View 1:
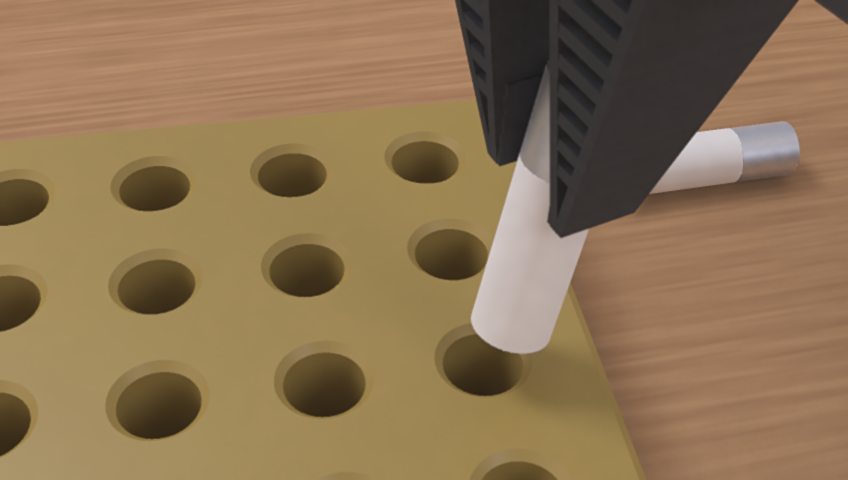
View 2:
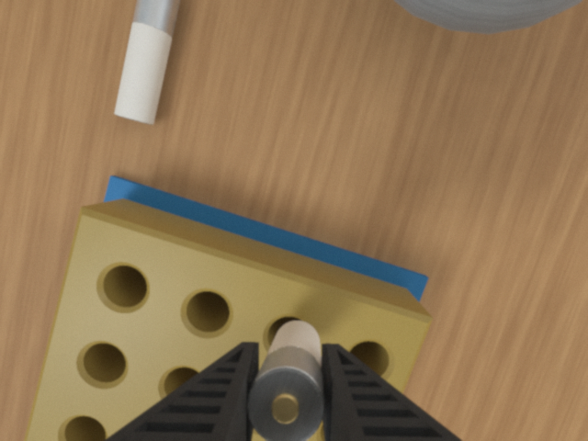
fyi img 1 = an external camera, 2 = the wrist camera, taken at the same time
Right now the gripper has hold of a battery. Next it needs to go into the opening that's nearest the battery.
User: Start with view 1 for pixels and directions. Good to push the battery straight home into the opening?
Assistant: No. Tilt the battery's rear end 9° left and 10° to the near side, pivoting on its tip. Shift the battery 4 mm left. Then push it straight in.
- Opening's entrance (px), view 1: [483, 358]
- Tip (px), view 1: [510, 327]
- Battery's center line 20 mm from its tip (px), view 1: [540, 235]
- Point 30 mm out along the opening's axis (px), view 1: [495, 239]
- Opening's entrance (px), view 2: [288, 338]
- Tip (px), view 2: [297, 343]
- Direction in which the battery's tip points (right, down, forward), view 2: [0.05, 0.08, 1.00]
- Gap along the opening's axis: 10 mm
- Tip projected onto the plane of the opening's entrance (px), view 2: [297, 330]
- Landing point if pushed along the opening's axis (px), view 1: [505, 363]
